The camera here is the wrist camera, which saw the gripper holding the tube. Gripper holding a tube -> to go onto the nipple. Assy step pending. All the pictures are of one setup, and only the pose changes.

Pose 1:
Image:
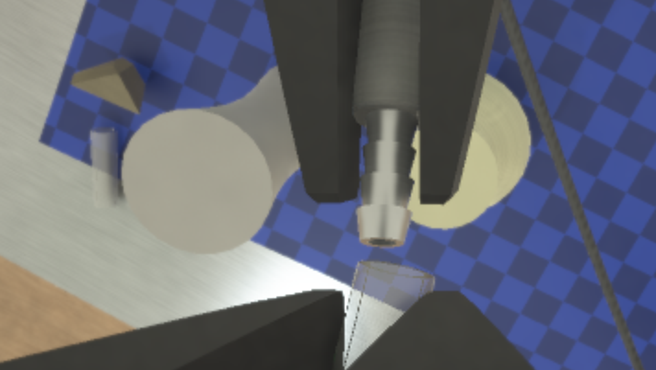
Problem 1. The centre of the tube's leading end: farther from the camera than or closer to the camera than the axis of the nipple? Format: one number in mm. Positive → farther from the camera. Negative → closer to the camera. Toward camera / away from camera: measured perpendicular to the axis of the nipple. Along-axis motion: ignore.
4.8
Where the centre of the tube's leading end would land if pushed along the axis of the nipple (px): (398, 249)
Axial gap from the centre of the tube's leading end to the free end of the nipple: 3.3 mm

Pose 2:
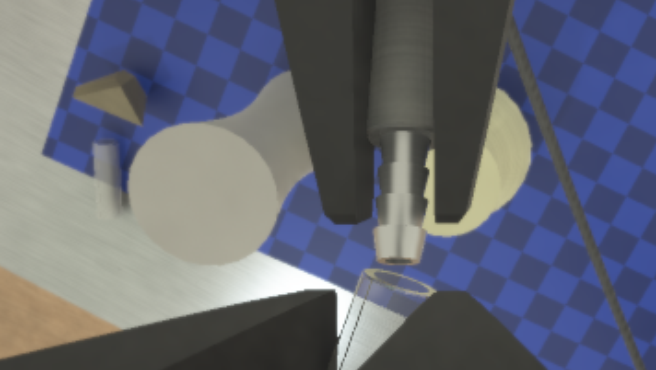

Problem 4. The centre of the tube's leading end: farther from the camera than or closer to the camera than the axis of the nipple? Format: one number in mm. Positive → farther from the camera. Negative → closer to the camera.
-1.7
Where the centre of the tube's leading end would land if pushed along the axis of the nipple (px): (402, 259)
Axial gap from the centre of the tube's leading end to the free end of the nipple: 3.6 mm

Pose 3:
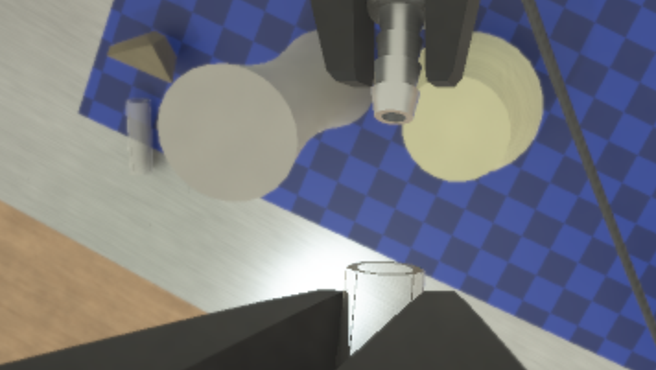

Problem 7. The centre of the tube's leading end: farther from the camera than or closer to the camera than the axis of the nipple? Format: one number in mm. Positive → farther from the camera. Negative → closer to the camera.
-1.9
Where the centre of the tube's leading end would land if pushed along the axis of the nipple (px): (397, 113)
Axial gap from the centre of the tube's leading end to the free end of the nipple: 27.7 mm

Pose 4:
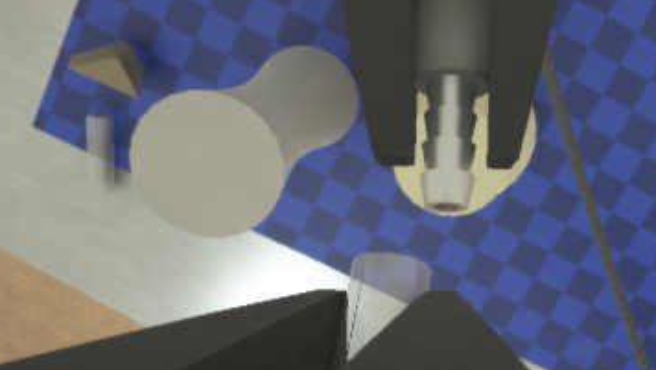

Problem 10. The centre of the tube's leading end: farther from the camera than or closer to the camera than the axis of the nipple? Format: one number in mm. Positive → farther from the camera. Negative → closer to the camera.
10.6
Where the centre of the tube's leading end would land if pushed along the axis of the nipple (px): (395, 221)
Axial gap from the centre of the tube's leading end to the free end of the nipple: 7.6 mm

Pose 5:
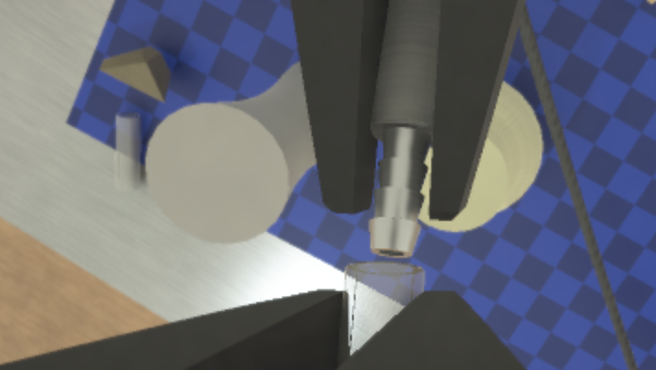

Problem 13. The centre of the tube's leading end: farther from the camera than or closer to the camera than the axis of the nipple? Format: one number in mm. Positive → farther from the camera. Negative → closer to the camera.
-2.4
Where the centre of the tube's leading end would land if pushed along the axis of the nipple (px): (388, 249)
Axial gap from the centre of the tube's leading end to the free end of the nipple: 3.1 mm

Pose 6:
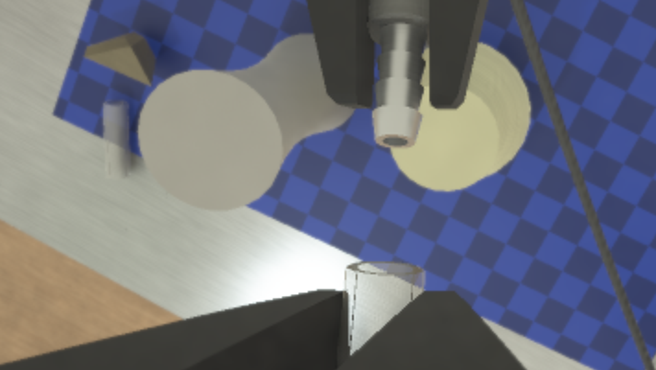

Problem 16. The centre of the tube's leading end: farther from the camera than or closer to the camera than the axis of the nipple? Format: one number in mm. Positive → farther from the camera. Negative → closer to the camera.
0.0
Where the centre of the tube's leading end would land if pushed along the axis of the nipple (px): (395, 141)
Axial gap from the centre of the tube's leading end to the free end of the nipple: 22.3 mm

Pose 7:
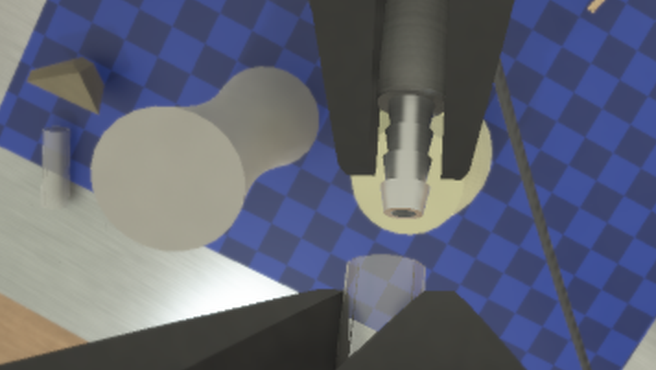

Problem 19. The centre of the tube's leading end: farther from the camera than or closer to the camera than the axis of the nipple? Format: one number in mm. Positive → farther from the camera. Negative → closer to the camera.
-2.9
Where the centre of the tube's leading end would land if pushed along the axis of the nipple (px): (391, 207)
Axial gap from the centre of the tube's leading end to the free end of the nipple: 10.1 mm

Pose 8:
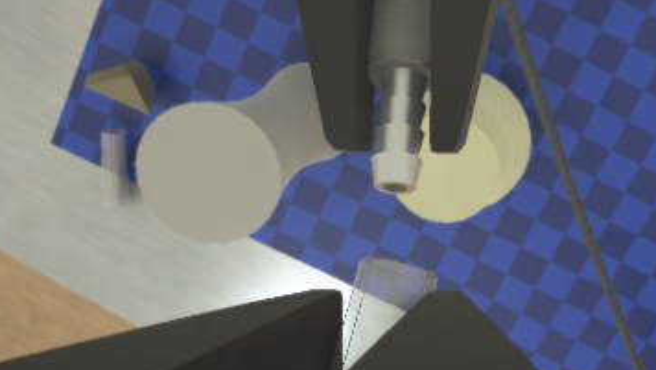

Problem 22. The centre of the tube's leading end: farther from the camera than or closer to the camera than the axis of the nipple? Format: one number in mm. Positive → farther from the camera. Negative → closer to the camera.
-0.3
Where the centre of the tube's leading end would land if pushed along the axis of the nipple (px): (405, 188)
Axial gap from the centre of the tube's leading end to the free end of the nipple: 14.0 mm
